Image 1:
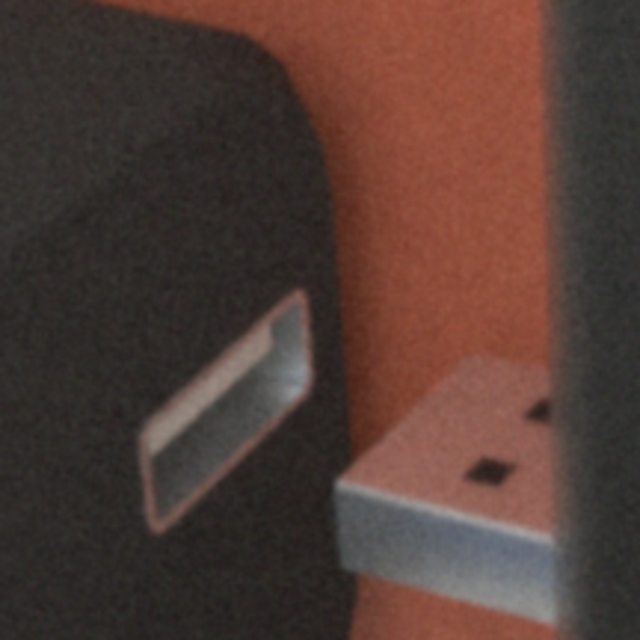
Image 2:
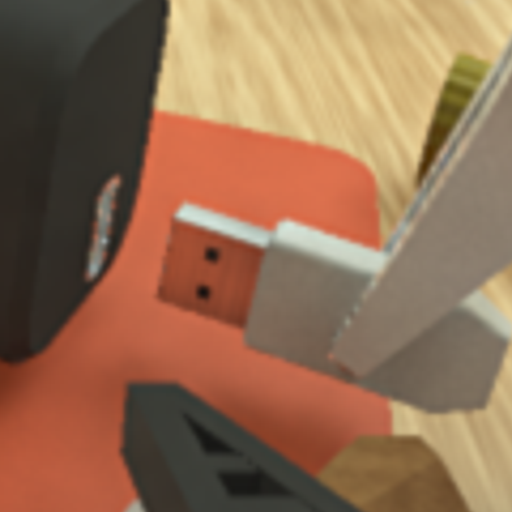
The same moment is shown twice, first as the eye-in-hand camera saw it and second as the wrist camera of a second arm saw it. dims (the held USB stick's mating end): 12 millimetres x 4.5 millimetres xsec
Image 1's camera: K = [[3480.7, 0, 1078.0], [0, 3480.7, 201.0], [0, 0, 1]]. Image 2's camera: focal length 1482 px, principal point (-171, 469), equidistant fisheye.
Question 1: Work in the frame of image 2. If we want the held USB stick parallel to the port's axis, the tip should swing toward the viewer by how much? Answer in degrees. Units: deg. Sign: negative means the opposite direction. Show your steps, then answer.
If it were straight, the held USB stick would be seen about 79° from end-on
It's seen about 79° from end-on
Its back end leans 79 - 79 = 0°
=> 0
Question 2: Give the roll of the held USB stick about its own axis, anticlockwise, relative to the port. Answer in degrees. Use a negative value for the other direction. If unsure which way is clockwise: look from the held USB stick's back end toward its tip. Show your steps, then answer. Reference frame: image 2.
Across its tip, its midline runs from (160, 293) to (178, 208)
Matched to the port, that would run from (161, 292) to (178, 209)
So it's rolled about 2° clockwise
=> -2
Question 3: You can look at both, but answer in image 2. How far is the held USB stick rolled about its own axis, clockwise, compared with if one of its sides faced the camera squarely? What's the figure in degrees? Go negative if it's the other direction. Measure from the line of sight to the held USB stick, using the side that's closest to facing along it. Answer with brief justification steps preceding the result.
Across its tip, its midline runs from (160, 293) to (178, 208)
Square to the camera, that would run from (154, 297) to (184, 205)
So it's rolled about 28° anticlockwise
=> -28
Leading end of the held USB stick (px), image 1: (405, 456)
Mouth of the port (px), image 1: (229, 408)
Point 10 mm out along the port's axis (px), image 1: (427, 459)
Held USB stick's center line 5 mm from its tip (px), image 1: (507, 482)
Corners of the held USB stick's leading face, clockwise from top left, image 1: (330, 481), (471, 348), (474, 433), (336, 569)
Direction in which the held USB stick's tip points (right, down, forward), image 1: [-0.94, -0.21, 0.28]
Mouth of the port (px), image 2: (101, 230)
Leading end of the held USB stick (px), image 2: (169, 251)
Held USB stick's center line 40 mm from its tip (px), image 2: (479, 360)
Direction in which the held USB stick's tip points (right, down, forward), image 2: [-0.87, -0.34, 0.35]
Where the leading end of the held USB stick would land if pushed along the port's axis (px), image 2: (101, 229)
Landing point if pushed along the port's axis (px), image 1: (227, 410)
